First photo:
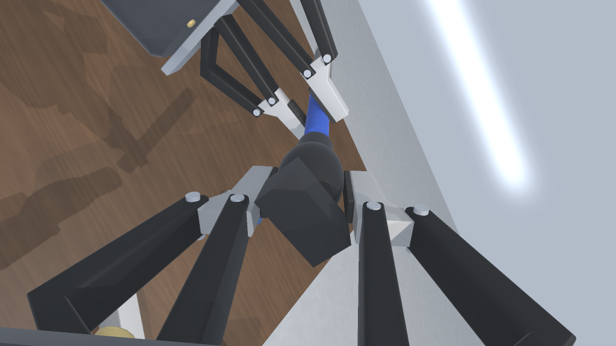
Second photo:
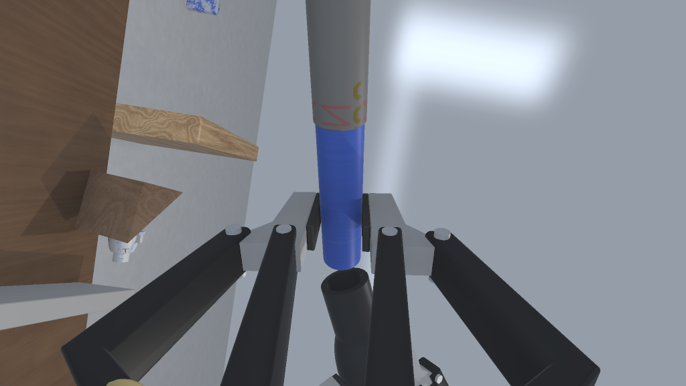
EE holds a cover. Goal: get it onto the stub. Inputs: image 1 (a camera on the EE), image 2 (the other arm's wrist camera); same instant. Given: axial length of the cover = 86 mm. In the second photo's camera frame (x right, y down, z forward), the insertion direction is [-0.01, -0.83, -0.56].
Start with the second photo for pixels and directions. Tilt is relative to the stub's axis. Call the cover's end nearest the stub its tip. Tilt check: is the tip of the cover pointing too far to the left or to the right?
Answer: left
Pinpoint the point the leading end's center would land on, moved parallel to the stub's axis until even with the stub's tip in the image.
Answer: (344, 258)
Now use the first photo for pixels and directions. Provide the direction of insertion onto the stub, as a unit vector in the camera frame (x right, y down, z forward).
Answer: [0.07, -0.69, 0.72]
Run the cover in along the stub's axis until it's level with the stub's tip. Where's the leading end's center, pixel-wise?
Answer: (316, 135)
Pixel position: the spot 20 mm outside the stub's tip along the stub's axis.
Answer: (314, 158)
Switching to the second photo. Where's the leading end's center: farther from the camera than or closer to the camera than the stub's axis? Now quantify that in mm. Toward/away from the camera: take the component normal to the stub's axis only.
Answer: Closer, 1 mm
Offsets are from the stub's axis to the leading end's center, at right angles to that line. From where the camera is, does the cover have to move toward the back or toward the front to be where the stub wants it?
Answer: back
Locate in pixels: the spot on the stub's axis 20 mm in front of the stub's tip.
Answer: (342, 287)
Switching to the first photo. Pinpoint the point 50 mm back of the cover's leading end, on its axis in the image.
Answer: (310, 181)
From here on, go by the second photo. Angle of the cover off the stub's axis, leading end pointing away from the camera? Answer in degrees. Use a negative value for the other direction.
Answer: 19
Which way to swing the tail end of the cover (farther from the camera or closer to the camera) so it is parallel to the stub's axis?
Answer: Farther
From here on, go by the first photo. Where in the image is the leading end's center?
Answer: (314, 149)
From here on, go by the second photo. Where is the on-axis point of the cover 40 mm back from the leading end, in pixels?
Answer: (364, 353)
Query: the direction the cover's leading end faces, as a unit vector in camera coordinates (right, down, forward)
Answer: [-0.25, -0.94, -0.25]
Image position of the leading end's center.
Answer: (344, 280)
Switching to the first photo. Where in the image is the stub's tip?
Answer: (316, 138)
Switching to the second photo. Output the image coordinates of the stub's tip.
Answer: (341, 256)
